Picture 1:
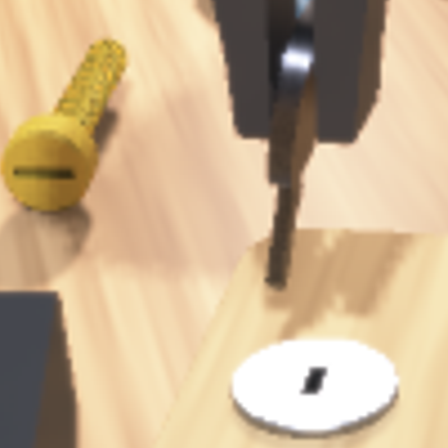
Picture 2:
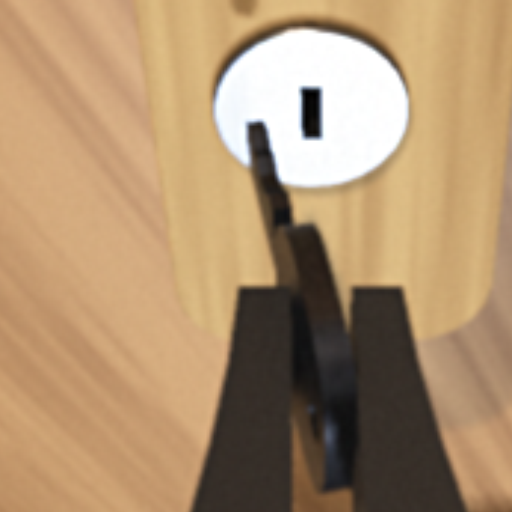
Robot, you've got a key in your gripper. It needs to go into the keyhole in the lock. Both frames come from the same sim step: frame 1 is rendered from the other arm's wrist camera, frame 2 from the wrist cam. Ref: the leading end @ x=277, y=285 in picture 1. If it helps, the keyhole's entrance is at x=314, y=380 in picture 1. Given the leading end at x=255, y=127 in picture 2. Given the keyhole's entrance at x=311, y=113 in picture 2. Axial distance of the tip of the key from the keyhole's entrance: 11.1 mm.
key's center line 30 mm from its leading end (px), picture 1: x=302, y=107
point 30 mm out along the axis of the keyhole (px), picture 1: x=305, y=192
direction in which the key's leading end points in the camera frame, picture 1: [-0.18, 0.76, 0.62]
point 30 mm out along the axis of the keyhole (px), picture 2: x=317, y=293
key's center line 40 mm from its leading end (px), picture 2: x=330, y=419
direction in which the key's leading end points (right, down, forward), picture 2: [-0.24, -0.80, 0.55]
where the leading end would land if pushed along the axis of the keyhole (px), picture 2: x=255, y=65
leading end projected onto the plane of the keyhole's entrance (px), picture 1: x=281, y=351

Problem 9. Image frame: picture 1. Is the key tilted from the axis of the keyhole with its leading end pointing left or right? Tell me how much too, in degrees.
left, 9°

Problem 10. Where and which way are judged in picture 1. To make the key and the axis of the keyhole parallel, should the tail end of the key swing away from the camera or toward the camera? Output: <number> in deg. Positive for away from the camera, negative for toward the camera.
7

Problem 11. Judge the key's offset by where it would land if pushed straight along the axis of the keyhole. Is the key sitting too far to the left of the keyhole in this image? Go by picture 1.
Yes

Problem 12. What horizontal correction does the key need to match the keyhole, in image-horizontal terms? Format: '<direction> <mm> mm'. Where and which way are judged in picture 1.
right 5 mm

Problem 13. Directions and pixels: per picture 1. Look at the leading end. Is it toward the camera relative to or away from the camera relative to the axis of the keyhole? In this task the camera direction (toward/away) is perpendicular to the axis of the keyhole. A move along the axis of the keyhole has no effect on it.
away

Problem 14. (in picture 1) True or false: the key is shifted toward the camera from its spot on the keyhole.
False
